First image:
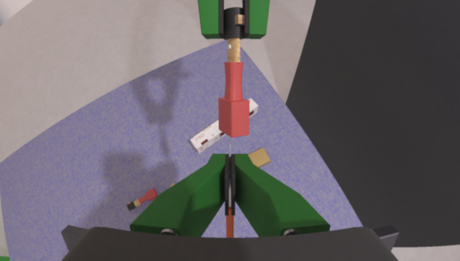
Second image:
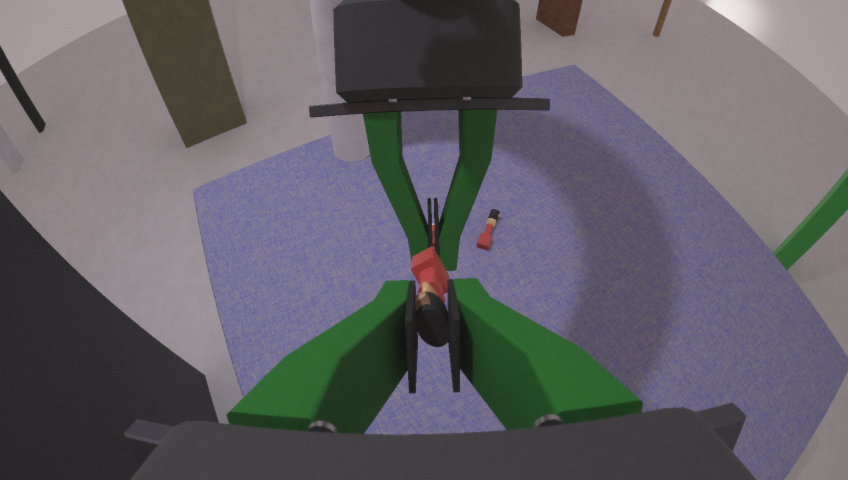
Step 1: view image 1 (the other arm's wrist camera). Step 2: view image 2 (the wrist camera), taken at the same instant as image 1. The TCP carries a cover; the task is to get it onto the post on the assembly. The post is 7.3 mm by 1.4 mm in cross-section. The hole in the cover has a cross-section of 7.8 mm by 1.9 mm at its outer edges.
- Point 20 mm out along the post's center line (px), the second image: (435, 290)

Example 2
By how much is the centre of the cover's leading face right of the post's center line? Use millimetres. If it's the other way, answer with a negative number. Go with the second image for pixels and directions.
-2

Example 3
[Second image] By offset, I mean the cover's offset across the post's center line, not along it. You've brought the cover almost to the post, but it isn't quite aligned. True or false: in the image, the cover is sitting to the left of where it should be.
True

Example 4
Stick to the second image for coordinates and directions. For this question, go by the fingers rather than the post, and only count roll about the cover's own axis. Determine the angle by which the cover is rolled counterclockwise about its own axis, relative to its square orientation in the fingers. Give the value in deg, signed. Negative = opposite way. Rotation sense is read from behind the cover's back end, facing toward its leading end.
+27
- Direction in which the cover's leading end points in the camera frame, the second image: [0.01, -0.23, 0.97]

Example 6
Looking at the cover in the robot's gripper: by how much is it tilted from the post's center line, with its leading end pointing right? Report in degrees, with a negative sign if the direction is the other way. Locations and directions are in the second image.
0
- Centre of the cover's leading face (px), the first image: (233, 132)
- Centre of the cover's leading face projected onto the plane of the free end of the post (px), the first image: (233, 146)
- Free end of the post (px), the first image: (229, 142)
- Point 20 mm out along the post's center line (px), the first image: (229, 110)
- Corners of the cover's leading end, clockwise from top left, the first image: (218, 129), (234, 127), (249, 135), (231, 138)
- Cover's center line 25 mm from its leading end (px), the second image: (431, 284)
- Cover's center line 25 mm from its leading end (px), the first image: (233, 88)
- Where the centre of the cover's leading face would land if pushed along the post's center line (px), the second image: (430, 261)

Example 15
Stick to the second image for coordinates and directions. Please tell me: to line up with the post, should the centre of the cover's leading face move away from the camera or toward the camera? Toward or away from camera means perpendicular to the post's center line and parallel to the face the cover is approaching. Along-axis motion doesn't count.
Away
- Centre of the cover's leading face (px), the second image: (430, 266)

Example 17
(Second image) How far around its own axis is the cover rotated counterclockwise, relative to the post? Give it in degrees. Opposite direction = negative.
+27

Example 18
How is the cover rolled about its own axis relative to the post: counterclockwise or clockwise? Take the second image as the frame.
Counterclockwise
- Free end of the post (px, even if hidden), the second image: (435, 276)
